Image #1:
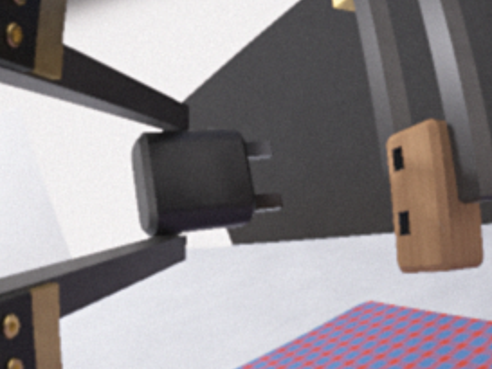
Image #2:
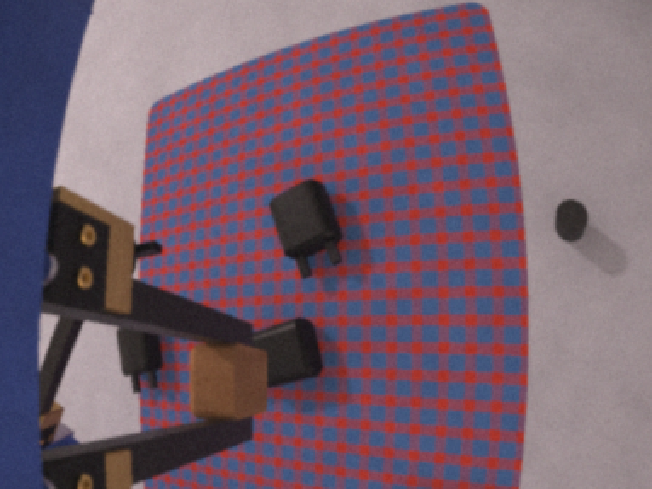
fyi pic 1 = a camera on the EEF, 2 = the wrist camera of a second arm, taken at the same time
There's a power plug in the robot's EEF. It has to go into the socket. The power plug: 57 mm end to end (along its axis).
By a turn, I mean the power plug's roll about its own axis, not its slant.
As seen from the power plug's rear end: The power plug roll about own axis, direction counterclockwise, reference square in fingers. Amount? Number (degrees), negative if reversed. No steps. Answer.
15
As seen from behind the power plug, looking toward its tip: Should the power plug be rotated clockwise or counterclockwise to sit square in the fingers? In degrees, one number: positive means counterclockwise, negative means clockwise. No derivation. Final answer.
-15
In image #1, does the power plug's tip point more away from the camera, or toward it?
away
